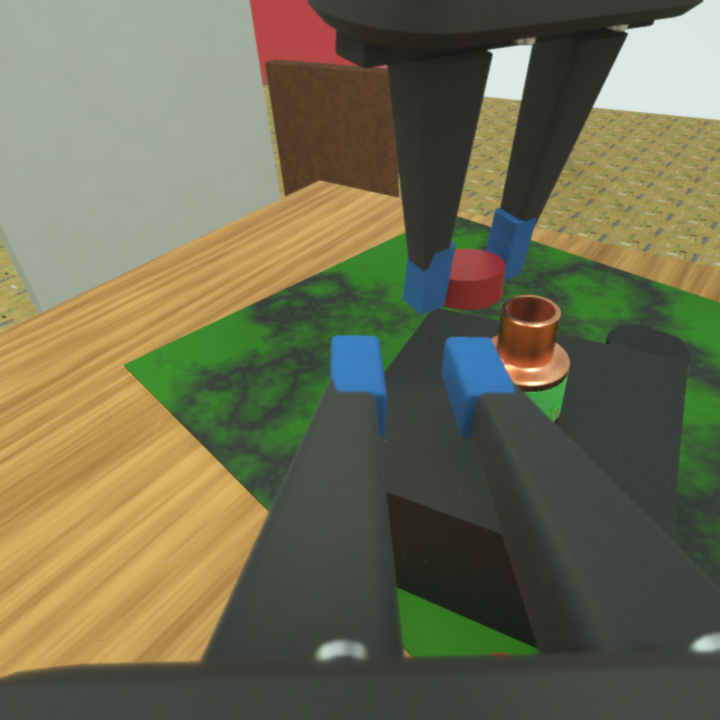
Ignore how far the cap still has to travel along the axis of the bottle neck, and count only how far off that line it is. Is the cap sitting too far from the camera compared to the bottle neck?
Yes
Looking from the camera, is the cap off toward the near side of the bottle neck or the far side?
Far side
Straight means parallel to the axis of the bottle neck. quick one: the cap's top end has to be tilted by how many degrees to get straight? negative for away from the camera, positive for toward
+2.8°
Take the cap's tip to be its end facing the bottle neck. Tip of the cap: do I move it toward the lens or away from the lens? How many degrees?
Away from the lens, 2.8°
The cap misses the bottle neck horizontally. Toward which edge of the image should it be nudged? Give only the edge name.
right
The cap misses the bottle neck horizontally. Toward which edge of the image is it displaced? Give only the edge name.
left
